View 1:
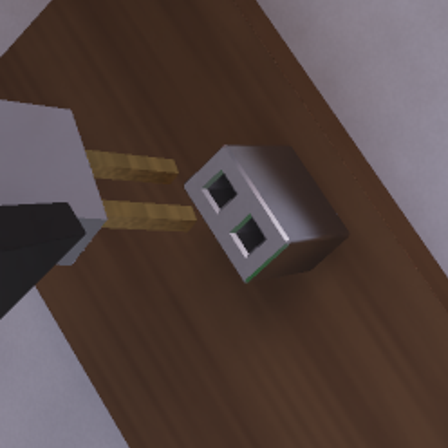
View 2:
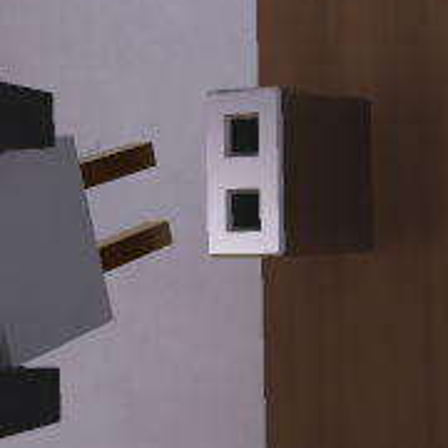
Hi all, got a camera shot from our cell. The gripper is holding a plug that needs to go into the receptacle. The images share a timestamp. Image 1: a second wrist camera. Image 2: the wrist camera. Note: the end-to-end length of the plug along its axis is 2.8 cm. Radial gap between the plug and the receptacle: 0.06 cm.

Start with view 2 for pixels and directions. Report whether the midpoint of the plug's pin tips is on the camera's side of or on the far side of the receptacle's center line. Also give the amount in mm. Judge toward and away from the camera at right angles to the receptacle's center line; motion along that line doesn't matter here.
1.7 mm to the far side

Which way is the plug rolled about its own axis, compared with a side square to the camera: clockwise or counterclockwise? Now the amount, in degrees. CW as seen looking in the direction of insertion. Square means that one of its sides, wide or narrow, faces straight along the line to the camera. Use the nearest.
15 degrees clockwise

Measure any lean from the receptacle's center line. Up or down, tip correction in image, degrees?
Down 14°

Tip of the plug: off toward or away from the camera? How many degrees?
Away, 10°

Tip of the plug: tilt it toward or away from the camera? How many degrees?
Toward, 10°

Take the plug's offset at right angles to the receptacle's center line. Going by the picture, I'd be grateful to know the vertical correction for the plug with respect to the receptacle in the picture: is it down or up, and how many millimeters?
Up, 2.5 mm

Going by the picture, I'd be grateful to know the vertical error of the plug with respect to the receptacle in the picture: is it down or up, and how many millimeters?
Down, 2.5 mm
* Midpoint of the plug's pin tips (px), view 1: [180, 195]
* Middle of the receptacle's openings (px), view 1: [233, 213]
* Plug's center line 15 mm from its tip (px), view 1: [69, 186]
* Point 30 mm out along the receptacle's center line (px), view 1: [60, 227]
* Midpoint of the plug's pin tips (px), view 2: [151, 193]
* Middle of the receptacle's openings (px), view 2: [241, 172]
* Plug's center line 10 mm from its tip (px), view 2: [84, 218]
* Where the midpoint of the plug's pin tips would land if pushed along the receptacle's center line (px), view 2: [228, 195]
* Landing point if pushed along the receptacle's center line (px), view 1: [233, 192]

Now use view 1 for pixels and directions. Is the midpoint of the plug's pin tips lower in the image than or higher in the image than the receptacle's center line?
Higher

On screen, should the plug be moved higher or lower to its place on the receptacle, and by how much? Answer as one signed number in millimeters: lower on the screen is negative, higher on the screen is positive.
-3.0 mm
